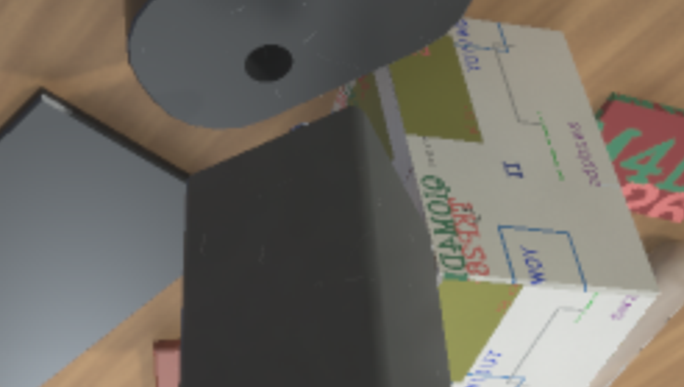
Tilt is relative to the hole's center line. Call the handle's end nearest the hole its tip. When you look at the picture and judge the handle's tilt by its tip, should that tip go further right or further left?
The tip should go further left.
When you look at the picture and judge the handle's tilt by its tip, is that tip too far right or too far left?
The tip is too far right.
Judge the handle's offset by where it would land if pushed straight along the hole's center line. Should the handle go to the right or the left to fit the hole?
It should go to the left.
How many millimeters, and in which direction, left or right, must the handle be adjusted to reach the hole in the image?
3 mm, left
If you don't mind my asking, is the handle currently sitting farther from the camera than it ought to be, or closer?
farther
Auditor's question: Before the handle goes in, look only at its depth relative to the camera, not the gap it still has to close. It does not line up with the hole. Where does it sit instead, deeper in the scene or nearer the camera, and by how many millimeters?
Deeper in the scene, 3 mm
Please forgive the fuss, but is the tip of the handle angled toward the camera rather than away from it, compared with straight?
No
